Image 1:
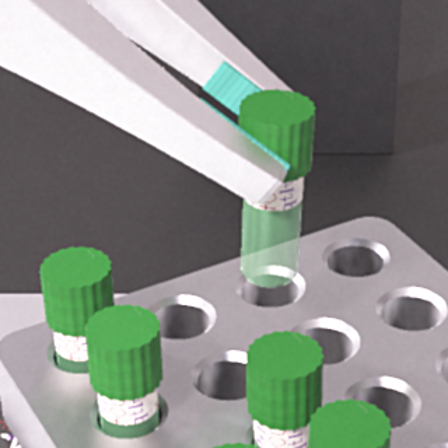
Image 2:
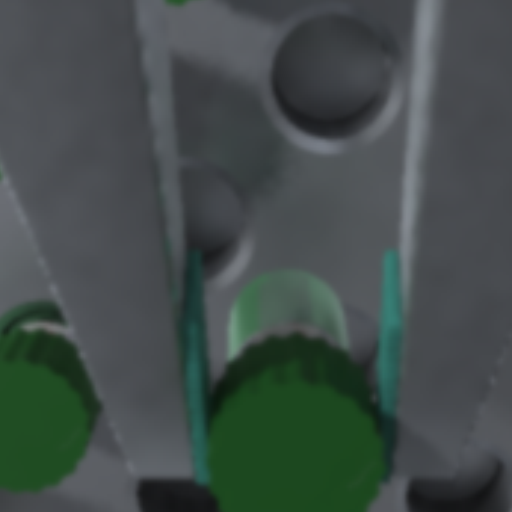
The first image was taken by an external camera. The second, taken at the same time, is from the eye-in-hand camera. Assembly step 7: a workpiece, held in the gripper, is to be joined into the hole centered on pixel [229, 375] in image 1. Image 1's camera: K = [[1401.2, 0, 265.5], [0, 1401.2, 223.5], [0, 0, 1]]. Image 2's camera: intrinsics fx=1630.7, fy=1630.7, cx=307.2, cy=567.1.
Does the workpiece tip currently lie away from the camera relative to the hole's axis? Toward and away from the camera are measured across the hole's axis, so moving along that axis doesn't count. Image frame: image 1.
Yes
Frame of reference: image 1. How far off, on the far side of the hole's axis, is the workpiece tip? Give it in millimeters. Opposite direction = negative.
10.6
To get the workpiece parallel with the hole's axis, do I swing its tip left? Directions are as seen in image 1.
No
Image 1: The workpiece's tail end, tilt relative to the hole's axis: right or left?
Right
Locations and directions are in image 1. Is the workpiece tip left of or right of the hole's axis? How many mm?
Right, 9.7 mm
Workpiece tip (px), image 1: (269, 272)
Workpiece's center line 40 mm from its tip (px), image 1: (276, 122)
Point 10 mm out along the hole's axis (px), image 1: (228, 342)
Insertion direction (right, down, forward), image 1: [0.01, 0.83, 0.56]
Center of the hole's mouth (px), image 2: (185, 228)
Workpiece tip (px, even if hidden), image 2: (287, 322)
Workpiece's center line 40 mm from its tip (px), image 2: (295, 450)
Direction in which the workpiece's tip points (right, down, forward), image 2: [-0.03, -0.43, 0.90]
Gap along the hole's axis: 22.0 mm
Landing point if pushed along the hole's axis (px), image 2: (287, 278)
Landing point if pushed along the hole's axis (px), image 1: (269, 346)
